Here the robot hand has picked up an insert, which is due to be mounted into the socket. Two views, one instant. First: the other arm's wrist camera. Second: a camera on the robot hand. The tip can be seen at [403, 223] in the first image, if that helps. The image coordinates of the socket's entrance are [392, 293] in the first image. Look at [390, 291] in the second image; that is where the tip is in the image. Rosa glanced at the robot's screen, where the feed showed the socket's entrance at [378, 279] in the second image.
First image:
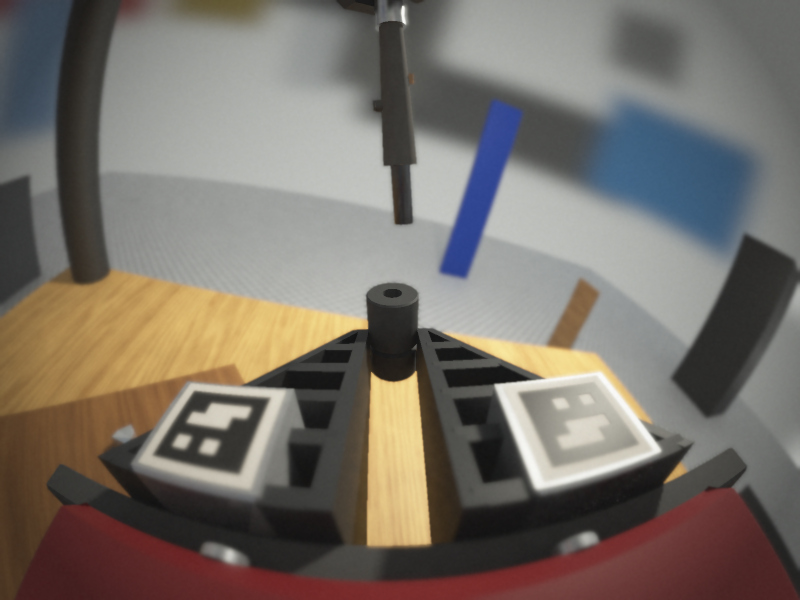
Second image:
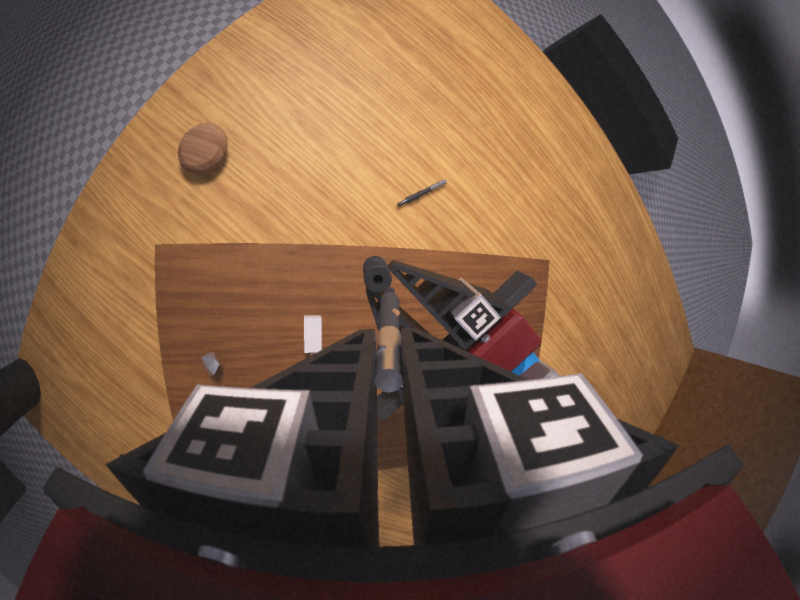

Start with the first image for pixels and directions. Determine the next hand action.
Tilt the insert's tail end 4° right and 6° toward the camera, pivoting on its tip. Shift the insert 2.6 mm left and 2.4 mm away from the camera. Then push it straight in.
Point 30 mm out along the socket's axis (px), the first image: [390, 162]
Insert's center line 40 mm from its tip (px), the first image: [391, 38]
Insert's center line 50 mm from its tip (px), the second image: [389, 348]
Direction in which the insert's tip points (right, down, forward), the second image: [-0.03, -0.31, 0.95]
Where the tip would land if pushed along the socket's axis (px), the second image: [385, 279]
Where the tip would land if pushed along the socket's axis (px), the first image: [403, 297]

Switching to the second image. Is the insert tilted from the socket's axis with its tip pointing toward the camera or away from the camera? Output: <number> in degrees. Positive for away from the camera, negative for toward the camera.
3
